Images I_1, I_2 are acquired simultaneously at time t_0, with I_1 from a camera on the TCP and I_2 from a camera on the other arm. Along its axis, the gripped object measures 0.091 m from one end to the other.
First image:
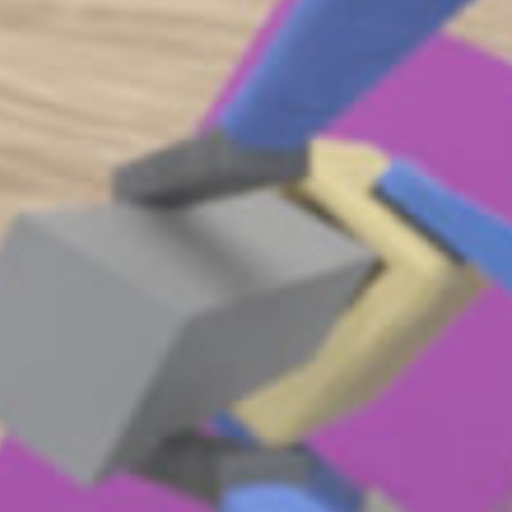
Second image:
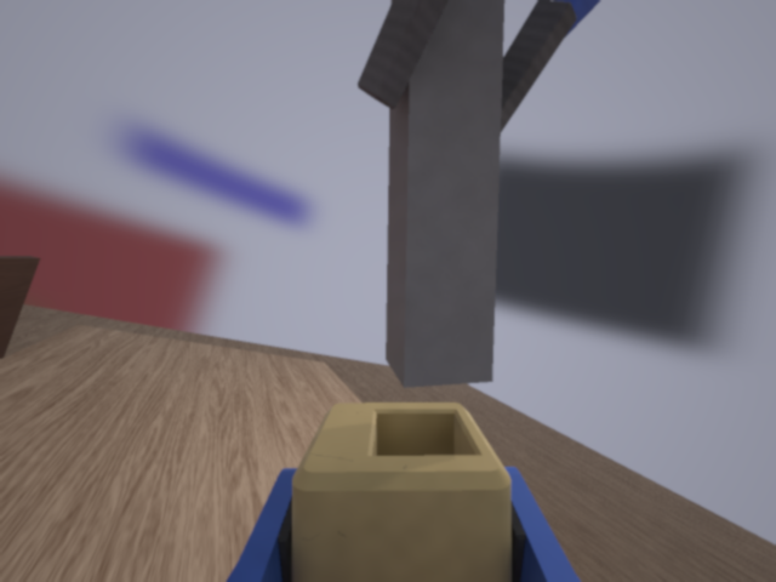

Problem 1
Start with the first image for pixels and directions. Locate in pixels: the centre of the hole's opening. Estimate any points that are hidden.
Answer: [292, 271]
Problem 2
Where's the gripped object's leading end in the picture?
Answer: [291, 275]
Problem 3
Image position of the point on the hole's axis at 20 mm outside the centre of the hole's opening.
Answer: [253, 277]
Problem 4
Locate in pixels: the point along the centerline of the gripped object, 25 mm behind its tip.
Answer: [246, 289]
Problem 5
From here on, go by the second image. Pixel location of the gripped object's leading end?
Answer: [433, 369]
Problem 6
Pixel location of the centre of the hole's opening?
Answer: [419, 428]
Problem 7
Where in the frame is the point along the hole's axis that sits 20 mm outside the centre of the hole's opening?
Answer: [419, 346]
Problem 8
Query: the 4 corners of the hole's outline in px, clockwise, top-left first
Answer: [376, 410], [454, 410], [477, 452], [371, 453]
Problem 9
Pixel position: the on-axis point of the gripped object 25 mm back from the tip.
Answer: [435, 263]
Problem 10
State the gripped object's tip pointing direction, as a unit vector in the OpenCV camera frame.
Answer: [-0.02, 1.00, 0.04]
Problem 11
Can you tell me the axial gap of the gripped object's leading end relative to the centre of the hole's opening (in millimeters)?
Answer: 15 mm
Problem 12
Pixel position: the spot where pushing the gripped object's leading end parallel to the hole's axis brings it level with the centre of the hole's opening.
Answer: [433, 434]
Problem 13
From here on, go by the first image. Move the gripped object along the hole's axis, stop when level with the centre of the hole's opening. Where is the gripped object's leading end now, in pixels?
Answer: [319, 271]
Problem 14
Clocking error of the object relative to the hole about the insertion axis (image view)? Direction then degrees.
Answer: CCW 12 deg
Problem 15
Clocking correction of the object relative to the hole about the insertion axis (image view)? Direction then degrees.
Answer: CW 12 deg
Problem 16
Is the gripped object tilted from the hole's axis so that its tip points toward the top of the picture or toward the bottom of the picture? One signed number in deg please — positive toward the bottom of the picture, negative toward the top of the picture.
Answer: -2
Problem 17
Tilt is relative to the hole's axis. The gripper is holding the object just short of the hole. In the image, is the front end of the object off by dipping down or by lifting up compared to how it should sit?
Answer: up
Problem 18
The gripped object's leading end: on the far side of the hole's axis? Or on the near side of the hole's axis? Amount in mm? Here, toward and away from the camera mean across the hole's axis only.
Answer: near side, 4 mm
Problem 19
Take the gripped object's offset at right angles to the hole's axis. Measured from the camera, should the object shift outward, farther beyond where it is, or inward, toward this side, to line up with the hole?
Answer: Outward
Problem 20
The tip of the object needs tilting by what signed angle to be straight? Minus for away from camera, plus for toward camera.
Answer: +3°
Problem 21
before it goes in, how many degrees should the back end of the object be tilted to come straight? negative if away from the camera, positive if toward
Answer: -3°
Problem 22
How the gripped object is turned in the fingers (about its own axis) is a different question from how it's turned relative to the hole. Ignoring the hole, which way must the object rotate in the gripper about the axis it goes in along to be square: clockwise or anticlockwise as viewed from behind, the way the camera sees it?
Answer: anticlockwise
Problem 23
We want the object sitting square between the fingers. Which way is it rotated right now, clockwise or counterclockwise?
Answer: Right now it's rotated clockwise, by 31°.
